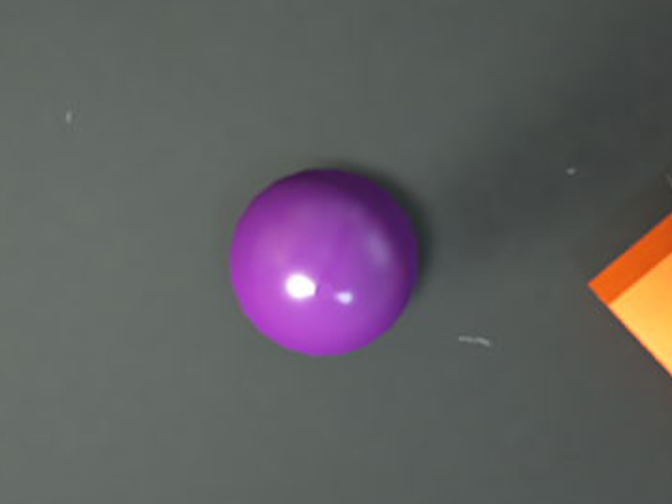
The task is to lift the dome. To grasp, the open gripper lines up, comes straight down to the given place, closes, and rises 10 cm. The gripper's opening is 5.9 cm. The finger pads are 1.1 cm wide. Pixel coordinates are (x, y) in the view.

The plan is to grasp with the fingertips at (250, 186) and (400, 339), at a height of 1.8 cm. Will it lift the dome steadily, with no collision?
No
